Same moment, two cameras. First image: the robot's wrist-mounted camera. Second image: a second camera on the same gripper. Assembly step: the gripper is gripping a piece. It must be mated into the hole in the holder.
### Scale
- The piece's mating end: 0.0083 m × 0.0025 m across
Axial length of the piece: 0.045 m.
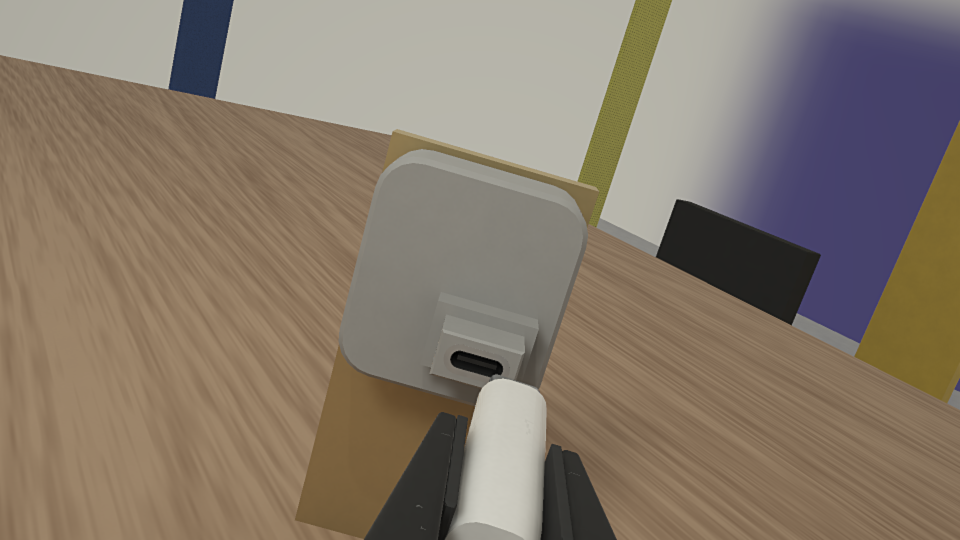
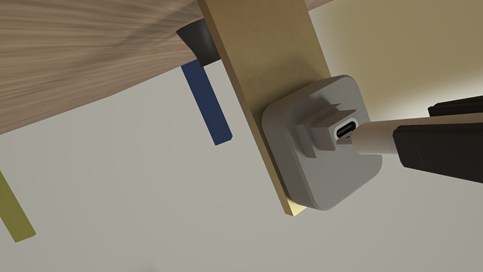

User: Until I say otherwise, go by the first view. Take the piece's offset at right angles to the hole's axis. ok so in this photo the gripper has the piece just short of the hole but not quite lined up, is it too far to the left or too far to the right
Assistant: too far to the right

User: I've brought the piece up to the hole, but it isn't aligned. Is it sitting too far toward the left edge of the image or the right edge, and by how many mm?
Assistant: The right edge, 6.3 mm

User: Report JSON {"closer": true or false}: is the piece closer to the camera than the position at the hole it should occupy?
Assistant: {"closer": false}

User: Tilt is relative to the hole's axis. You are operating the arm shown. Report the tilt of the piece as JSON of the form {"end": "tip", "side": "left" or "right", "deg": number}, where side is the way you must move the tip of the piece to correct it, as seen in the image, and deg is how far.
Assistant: {"end": "tip", "side": "left", "deg": 4}
